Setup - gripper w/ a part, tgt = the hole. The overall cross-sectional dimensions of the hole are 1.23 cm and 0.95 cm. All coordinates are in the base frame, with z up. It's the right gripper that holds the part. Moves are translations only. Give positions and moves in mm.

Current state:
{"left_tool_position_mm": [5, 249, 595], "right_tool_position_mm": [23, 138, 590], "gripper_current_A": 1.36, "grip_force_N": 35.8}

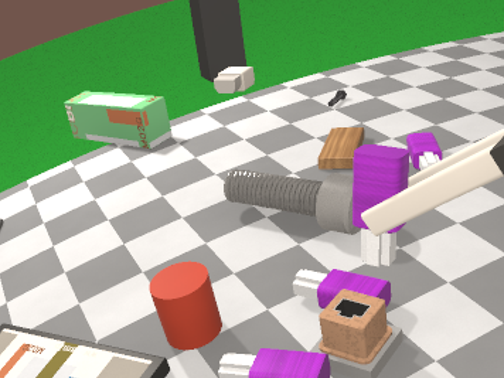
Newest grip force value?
35.8 N
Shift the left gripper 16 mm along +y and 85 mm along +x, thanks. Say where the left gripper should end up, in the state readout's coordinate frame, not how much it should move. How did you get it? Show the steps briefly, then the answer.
Now at [5, 249, 595]
Move by [85, 16, 0]
x: 5 + 85 = 90
y: 249 + 16 = 265
z: 595 + 0 = 595
So: [90, 265, 595]
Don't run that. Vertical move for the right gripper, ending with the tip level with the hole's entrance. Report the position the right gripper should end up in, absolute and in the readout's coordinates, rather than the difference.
[23, 138, 569]
